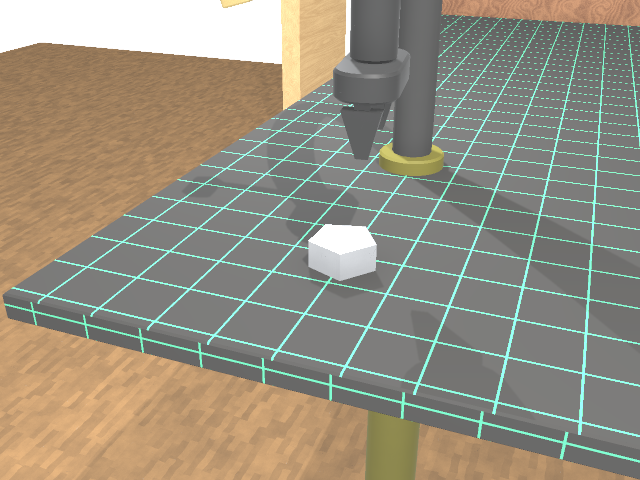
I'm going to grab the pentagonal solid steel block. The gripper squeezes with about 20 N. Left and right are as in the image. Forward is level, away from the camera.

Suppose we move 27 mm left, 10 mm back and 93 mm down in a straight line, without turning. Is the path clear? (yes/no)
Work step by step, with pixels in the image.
Path of the gripper's tip: (370, 142) to (341, 234)
Height above the table: 127 mm to 34 mm
Nothing is in the way.
Answer: yes
